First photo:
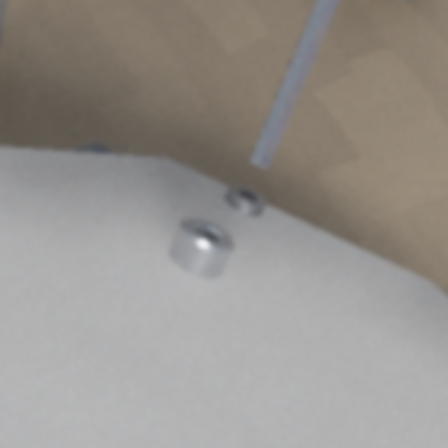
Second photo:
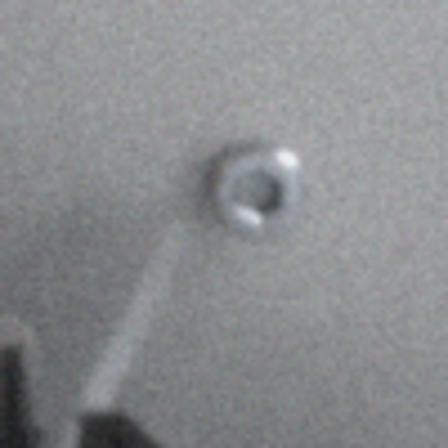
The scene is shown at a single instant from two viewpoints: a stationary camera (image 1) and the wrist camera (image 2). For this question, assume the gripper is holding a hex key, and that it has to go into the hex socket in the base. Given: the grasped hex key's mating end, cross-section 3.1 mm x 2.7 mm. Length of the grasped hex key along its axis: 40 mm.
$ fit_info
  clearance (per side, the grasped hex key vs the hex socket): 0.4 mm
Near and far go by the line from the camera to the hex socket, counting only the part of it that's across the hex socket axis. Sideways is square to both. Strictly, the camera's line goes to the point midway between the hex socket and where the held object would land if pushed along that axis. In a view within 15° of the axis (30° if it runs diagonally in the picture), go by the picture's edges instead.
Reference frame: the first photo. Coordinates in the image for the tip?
(257, 165)
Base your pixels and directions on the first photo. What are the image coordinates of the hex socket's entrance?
(209, 233)
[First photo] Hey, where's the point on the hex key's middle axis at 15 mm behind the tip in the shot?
(301, 60)
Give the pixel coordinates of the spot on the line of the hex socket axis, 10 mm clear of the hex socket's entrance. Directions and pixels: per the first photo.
(241, 170)
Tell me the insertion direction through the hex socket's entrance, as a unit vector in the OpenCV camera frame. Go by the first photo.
[-0.37, 0.78, 0.50]
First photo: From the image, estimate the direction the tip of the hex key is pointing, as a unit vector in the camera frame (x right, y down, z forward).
[-0.38, 0.92, 0.14]
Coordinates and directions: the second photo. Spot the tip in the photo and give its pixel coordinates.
(175, 237)
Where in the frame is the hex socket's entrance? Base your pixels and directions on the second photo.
(260, 195)
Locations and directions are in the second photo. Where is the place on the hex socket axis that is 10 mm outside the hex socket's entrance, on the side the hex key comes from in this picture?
(282, 228)
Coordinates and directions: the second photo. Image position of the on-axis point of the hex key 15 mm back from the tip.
(126, 336)
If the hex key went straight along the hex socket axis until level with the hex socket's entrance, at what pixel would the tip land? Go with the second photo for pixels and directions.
(164, 208)
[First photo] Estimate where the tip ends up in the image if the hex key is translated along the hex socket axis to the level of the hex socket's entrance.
(230, 218)
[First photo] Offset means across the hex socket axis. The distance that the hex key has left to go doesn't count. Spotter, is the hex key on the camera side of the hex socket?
No
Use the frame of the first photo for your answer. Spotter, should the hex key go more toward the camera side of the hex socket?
Yes
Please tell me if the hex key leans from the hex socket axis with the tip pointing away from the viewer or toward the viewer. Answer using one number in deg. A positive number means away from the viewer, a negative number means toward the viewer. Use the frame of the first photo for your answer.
-22
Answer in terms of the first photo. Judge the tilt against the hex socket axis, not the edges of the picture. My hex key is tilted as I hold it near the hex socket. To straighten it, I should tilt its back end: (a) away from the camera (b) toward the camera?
b
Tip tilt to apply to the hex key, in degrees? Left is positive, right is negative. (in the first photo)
+4°
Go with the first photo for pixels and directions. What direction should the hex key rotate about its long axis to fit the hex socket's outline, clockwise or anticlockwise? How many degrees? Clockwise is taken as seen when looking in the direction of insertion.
Hard to tell from this view: probably between 14 degrees clockwise and 15 degrees anticlockwise. A closer look or another angle would help.
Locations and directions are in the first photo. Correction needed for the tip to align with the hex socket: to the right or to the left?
Left
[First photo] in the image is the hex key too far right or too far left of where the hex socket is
too far right
